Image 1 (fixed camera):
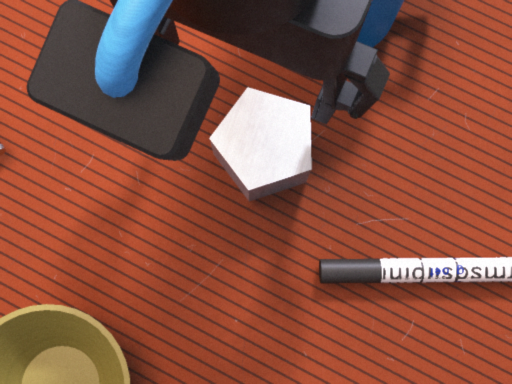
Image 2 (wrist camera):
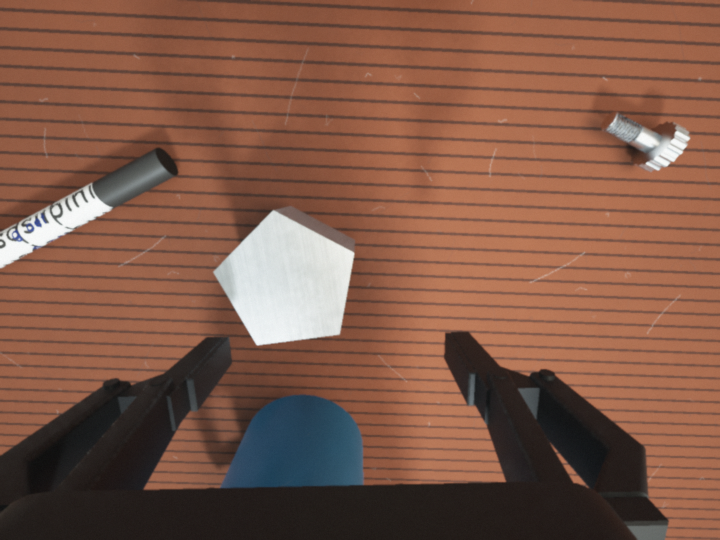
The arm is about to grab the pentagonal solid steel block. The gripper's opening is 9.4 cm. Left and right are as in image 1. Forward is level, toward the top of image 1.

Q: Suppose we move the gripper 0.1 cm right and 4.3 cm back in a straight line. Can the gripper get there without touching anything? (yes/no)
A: yes
